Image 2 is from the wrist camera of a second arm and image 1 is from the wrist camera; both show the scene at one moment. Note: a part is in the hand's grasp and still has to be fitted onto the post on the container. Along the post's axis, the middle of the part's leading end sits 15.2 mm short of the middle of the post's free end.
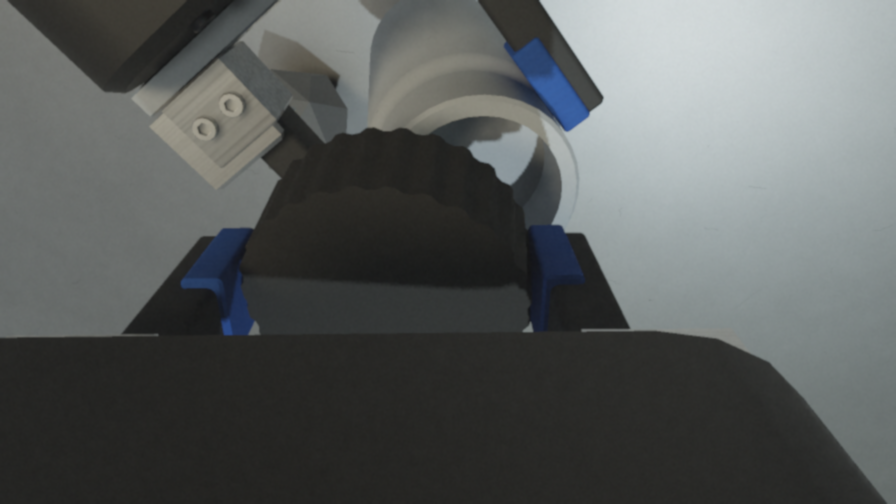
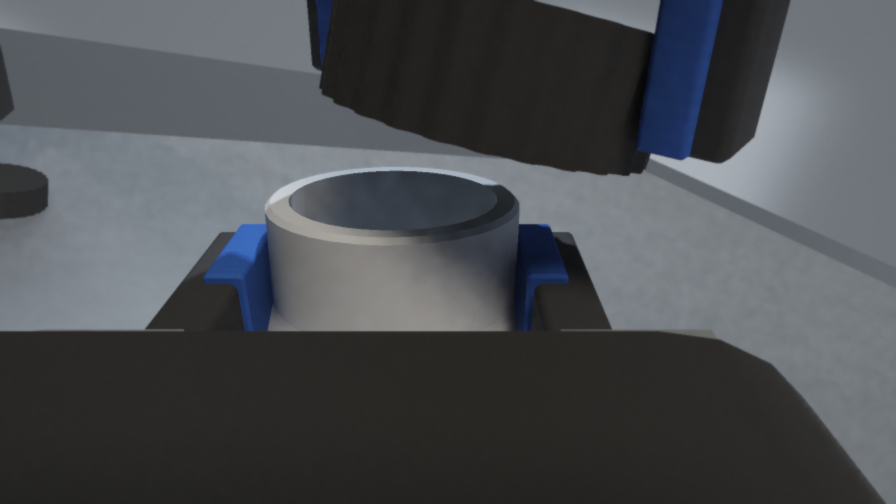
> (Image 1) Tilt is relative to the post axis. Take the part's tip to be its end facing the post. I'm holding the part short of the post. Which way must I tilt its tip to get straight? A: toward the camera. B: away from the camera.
B
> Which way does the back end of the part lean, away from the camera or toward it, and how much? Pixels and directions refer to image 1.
Away from the camera, 7 degrees.
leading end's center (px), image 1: [398, 242]
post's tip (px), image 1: [478, 197]
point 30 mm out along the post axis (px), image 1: [500, 273]
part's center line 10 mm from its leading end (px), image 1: [391, 276]
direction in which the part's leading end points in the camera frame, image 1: [0.07, -0.65, 0.76]
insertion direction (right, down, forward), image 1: [-0.09, -0.53, 0.84]
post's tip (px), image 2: [394, 196]
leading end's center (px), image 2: [483, 123]
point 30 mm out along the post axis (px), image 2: [391, 20]
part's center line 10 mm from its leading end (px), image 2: [499, 58]
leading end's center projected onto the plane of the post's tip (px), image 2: [480, 214]
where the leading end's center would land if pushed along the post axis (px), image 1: [396, 206]
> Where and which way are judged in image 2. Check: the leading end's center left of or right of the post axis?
right
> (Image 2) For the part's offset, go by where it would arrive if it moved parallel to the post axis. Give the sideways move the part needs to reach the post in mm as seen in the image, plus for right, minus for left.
-15.1 mm
